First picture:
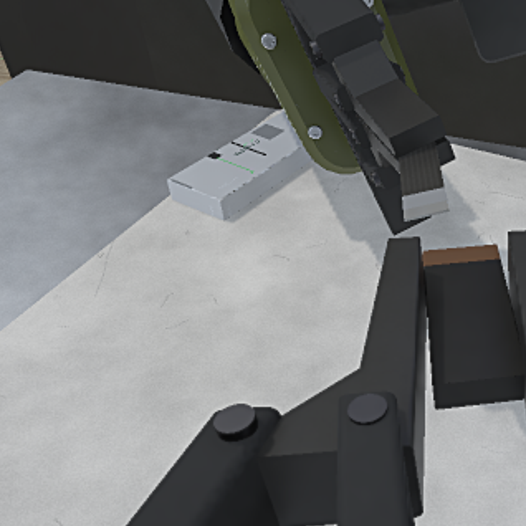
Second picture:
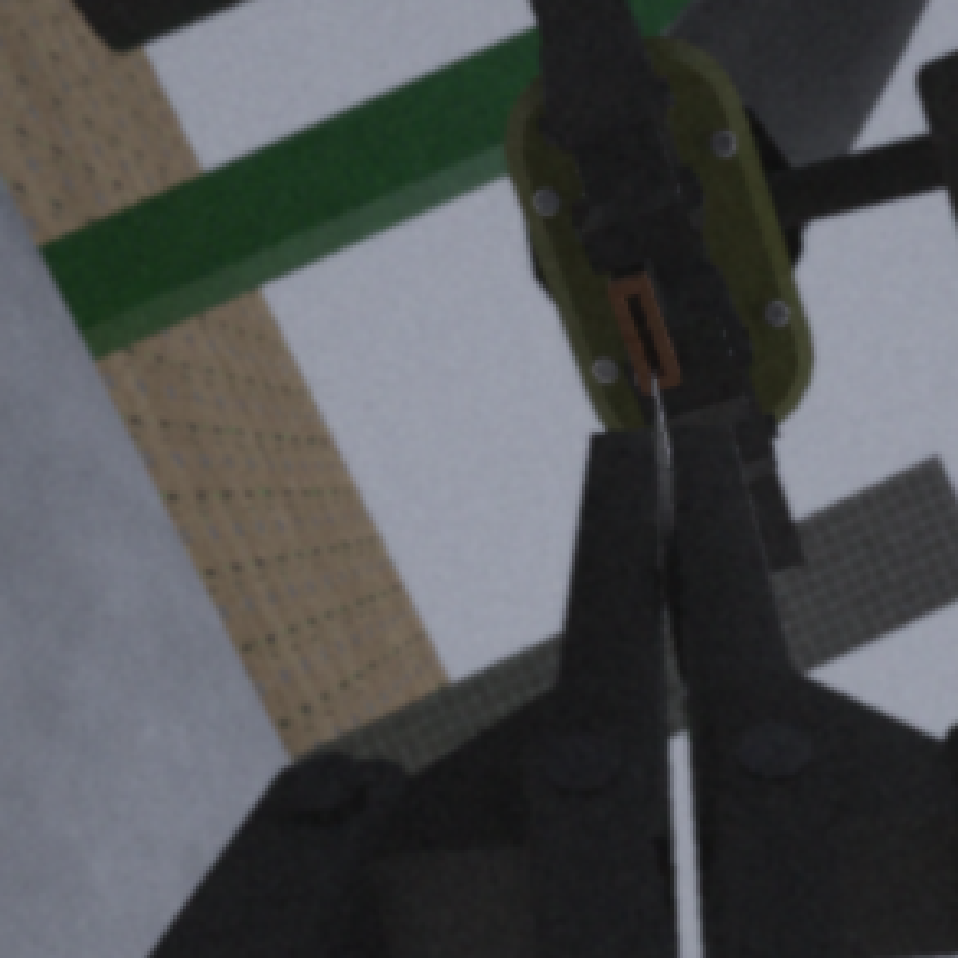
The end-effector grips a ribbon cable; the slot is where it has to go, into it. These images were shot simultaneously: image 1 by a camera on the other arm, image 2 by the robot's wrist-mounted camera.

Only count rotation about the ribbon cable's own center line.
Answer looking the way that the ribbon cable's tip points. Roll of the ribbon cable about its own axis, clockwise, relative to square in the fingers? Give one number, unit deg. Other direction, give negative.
-7
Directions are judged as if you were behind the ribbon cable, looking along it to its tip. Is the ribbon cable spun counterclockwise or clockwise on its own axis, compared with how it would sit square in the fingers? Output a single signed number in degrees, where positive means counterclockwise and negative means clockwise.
7
